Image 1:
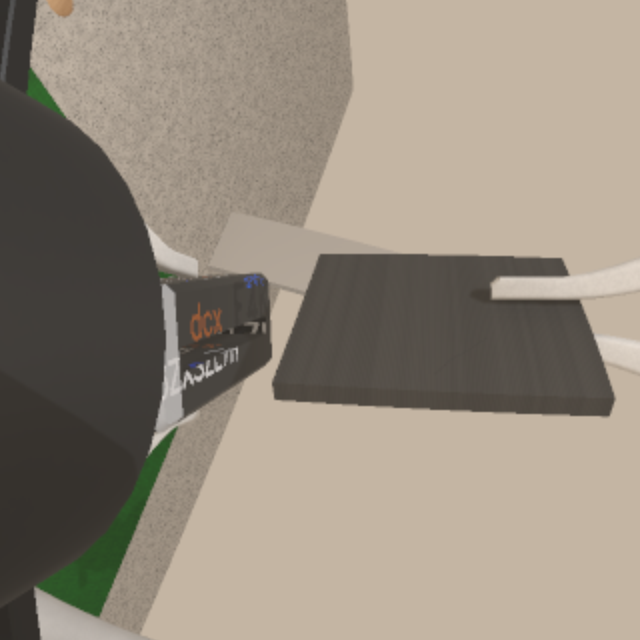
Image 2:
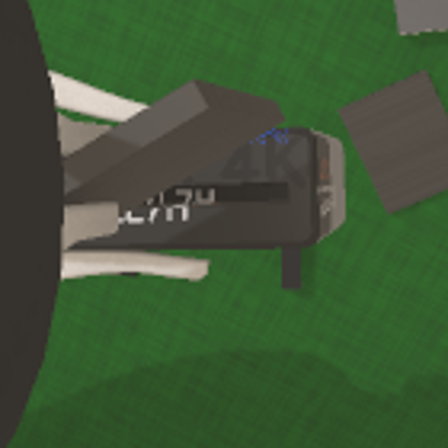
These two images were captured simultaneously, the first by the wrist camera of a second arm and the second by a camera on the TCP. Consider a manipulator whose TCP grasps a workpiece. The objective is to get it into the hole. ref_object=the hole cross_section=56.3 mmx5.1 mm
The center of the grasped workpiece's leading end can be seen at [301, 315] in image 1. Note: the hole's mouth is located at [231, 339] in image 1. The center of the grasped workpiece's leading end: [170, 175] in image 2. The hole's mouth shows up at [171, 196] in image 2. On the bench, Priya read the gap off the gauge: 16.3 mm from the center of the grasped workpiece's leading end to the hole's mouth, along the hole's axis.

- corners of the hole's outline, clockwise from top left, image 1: [180, 347], [265, 315], [266, 333], [182, 373]
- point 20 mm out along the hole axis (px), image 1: [312, 339]
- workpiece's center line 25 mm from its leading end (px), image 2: [134, 180]
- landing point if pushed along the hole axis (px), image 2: [190, 174]
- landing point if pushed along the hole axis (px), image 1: [237, 316]
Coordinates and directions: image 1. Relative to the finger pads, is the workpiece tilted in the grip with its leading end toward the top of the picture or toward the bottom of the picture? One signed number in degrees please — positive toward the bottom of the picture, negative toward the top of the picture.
-2
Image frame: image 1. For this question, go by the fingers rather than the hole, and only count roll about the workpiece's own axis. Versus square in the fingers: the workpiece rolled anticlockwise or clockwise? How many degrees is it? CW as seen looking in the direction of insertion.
anticlockwise, 27°
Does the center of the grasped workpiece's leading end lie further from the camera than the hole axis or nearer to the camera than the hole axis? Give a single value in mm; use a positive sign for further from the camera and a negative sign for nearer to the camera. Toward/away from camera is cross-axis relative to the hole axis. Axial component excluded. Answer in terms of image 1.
4.2
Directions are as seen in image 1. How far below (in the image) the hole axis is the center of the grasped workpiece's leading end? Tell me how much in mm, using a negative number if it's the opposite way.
-5.6
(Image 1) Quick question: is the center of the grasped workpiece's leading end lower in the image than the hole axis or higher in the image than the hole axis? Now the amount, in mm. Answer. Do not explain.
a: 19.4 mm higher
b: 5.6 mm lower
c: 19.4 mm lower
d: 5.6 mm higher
d
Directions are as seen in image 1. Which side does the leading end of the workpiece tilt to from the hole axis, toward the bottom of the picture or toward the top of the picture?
up
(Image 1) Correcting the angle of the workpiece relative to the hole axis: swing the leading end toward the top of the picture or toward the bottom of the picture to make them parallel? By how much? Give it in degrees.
down, 2°
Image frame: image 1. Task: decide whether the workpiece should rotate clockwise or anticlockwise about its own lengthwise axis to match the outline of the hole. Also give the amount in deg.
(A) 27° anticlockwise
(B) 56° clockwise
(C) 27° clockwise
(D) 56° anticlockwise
C
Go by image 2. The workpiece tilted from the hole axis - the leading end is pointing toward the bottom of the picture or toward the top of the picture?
up
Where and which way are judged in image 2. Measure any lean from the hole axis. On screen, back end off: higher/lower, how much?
Lower, 2°
